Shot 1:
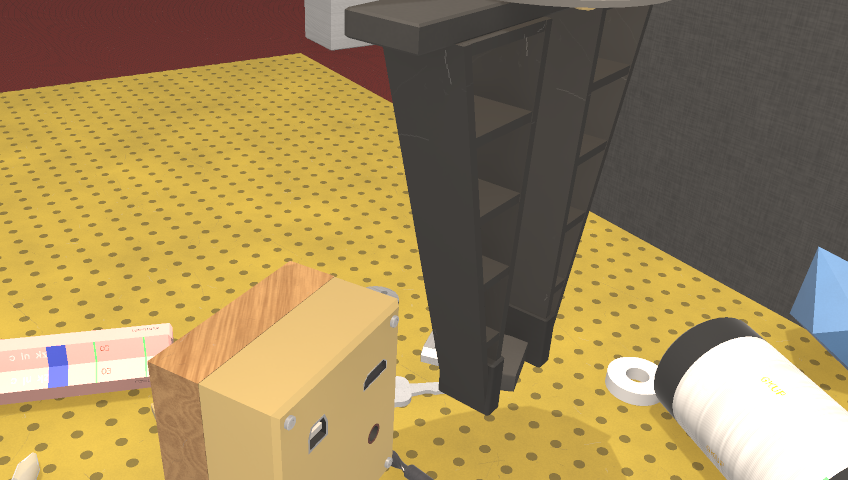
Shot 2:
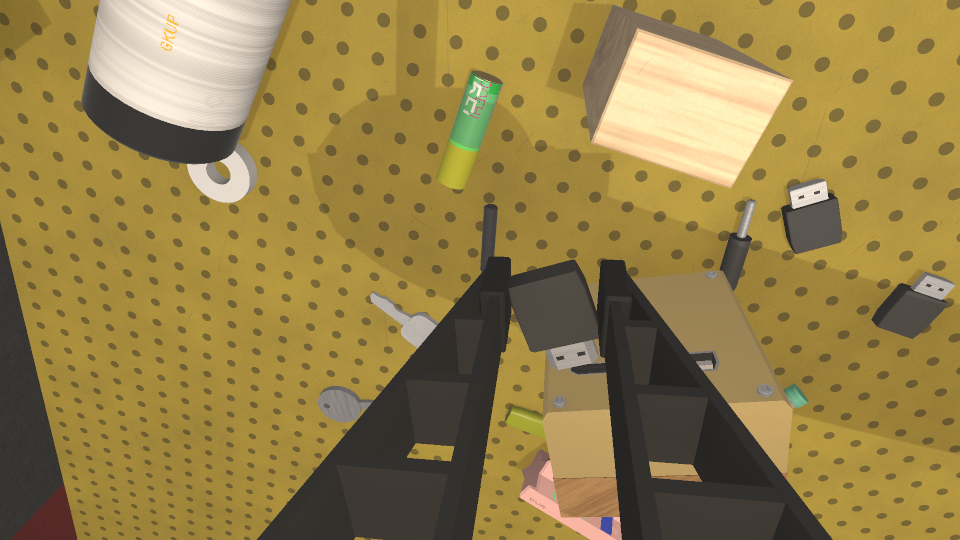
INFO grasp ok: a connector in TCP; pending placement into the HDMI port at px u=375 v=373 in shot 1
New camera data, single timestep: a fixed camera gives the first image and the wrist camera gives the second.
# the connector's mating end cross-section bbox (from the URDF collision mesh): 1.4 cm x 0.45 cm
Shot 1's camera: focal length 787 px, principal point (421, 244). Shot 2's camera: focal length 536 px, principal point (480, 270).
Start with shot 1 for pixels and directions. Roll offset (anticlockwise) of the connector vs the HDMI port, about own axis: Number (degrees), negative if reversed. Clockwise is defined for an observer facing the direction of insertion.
0

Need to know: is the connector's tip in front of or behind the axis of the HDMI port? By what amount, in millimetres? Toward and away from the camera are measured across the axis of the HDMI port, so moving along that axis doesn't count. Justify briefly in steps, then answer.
Shot 1: leading end at (427, 343), HDMI port at (375, 373)
Shot 2: leading end at (574, 362), HDMI port at (593, 368)
Let g be the gap along the axis, d the offset away from shot 1's camera, and s the offset downward in shot 1
s ≈ -15.2 mm
In shot 1 it looks 12.2 mm out along the axis: 0.92 g + 0.39 d + 0.01 s = 12.2
In shot 2 it looks -4.9 mm across the axis (right is positive): -0.73 d + 0.69 s = -4.9
Solving: g = 16.7 mm, d = -7.7 mm
So: 7.7 mm in front

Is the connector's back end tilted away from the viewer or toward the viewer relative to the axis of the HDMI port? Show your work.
If it were straight, the connector would be seen about 70° from end-on
It's seen about 77° from end-on
Its back end leans 77 - 70 = 7° away from the viewer, so its leading end points toward the viewer
So: Away

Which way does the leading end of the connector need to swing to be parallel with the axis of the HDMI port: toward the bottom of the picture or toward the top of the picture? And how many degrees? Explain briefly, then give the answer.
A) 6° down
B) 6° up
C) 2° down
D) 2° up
Leading end at (427, 343)
30 mm back along its center line: (517, 365)
If it were straight, that would be at (512, 374)
The difference has a component of 10.5 px toward the top of the picture
At about 3.21 px/mm, that's 10.5 / 3.21 = 3.3 mm
Its back end leans asin(3.3 / 30) = 6° that way, so its leading end points toward the bottom of the picture
So: B

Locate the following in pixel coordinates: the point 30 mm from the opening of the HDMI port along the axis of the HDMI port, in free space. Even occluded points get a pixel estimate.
(454, 404)

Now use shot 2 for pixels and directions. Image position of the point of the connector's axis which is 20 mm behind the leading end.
(554, 307)

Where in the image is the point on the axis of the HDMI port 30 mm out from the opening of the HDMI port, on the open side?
(583, 292)

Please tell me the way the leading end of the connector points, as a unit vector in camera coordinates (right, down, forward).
[0.36, 0.83, 0.42]

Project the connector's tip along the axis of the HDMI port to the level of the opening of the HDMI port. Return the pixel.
(581, 404)

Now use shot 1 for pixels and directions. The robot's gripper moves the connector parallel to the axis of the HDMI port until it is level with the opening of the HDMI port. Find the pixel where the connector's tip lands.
(383, 327)

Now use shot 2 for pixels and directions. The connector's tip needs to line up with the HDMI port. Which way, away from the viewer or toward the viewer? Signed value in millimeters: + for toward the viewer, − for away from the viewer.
-16.1

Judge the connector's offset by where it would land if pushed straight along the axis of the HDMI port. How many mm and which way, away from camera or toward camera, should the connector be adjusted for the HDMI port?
16.1 mm away from the camera.
